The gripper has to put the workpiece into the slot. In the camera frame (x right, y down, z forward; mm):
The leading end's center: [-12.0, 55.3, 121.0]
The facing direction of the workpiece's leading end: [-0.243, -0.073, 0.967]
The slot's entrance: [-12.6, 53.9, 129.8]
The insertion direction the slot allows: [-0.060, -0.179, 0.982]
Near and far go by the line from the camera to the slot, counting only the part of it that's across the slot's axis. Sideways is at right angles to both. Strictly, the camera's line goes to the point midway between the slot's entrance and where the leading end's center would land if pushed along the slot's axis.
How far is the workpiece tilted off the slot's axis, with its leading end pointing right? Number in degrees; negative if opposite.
-10
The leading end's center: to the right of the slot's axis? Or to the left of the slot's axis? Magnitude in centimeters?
0.00 cm
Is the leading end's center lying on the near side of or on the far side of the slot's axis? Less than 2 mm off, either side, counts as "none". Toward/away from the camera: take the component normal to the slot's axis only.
none
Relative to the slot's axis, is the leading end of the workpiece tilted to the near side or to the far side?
Far side
